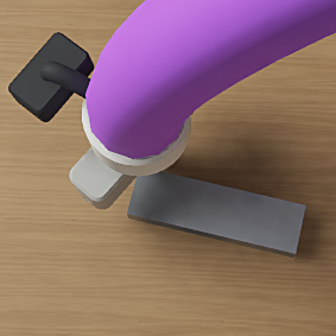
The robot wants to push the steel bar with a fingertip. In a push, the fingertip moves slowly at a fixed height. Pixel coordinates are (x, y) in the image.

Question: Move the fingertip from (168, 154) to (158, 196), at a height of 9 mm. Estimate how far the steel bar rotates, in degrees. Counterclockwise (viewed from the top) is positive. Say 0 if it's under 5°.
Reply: 19
